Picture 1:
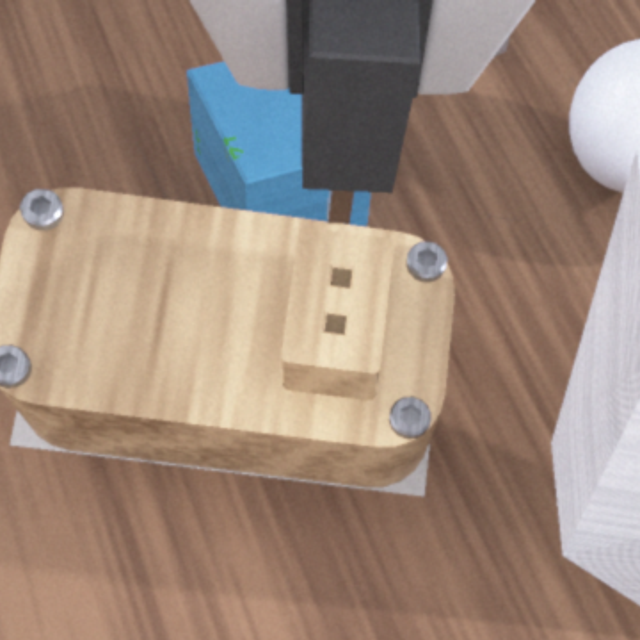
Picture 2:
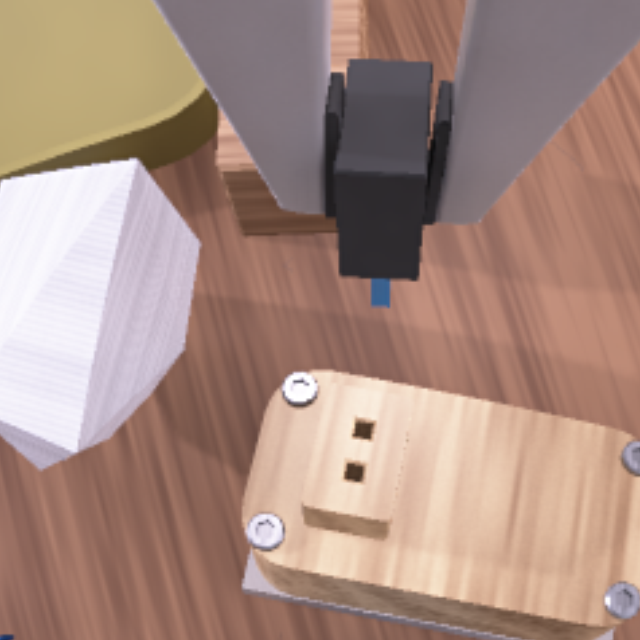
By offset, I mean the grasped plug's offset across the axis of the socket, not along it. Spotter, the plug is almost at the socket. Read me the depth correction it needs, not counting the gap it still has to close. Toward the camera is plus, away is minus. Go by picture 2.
+8 mm
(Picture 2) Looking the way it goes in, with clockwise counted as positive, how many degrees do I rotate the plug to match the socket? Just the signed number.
+7
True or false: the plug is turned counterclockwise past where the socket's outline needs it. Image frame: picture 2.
True
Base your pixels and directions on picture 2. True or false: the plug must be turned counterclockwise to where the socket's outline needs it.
False
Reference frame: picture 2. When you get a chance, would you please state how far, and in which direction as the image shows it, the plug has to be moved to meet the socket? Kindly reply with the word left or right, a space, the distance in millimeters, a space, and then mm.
left 2 mm
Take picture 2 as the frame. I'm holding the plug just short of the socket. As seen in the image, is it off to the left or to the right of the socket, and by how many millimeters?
To the right, 2 mm
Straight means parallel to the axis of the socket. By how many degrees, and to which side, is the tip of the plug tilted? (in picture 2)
2° to the right
